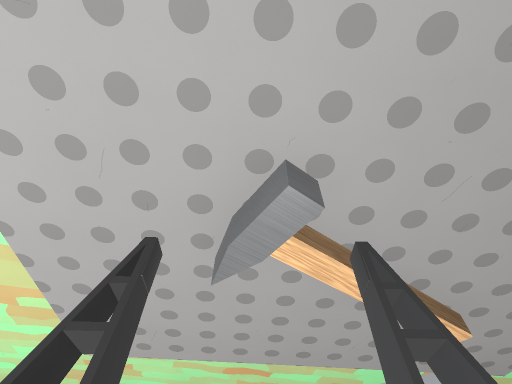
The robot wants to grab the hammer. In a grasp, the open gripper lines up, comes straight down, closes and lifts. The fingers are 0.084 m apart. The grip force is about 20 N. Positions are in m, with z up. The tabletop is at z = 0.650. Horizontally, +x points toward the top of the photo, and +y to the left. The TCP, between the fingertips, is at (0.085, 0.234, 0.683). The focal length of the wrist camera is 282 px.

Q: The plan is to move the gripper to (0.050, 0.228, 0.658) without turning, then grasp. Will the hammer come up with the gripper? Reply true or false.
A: false

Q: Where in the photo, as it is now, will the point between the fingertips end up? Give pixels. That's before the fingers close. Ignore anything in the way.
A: (267, 256)

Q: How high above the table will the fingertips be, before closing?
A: 0.008 m
